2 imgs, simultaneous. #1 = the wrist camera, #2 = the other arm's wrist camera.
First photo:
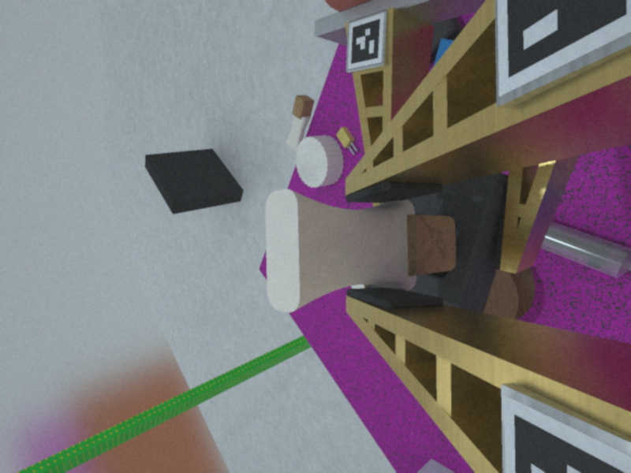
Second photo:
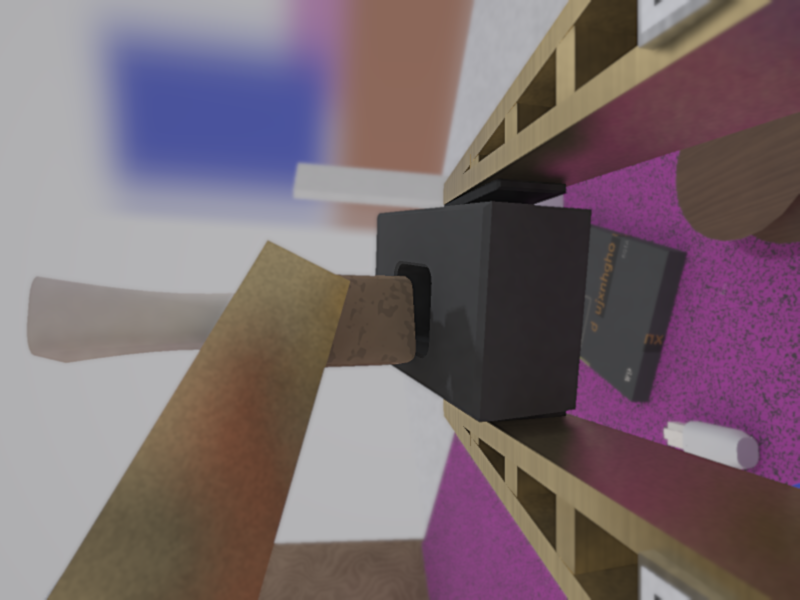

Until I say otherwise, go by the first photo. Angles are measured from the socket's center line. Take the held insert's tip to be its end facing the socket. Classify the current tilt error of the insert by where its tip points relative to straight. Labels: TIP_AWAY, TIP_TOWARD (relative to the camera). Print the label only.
TIP_TOWARD
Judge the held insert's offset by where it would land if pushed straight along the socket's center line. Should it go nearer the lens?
No
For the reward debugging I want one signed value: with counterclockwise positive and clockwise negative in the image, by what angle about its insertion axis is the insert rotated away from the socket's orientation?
17°
